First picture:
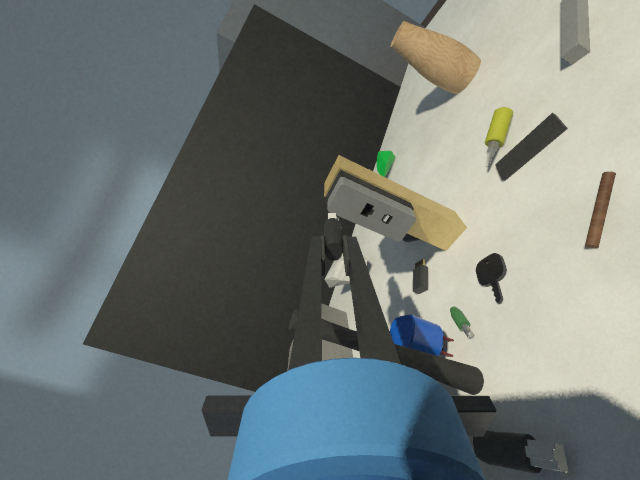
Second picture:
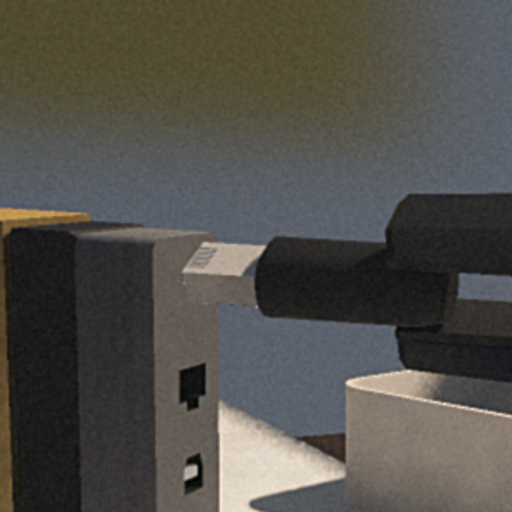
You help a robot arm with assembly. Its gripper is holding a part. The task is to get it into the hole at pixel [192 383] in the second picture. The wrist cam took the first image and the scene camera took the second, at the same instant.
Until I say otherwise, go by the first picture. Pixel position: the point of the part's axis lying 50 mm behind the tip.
(334, 251)
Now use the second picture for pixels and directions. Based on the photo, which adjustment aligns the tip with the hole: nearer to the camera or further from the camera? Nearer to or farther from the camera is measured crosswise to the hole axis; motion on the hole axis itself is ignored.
Further
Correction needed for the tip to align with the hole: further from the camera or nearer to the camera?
Further
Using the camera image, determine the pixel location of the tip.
(194, 271)
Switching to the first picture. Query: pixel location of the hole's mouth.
(367, 210)
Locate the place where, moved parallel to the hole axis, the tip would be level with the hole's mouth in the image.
(331, 214)
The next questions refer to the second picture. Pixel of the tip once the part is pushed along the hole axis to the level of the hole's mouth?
(150, 268)
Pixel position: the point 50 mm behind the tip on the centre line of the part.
(447, 287)
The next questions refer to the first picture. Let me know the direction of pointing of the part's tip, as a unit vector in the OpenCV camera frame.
[0.00, -0.50, 0.86]
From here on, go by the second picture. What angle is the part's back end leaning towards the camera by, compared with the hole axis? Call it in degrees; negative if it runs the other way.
-4
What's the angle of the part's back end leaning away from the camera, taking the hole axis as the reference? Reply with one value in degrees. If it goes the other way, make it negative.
4
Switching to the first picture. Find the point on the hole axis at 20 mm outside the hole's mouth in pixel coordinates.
(369, 221)
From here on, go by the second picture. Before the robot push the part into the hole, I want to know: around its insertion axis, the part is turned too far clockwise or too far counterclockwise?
Too far counterclockwise
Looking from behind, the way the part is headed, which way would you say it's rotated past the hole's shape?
Counterclockwise.
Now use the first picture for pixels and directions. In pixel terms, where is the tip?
(331, 219)
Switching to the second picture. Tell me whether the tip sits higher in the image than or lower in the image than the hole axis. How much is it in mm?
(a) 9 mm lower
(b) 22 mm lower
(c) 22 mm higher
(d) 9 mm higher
c
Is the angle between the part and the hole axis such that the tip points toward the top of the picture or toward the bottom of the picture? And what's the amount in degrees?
0 degrees
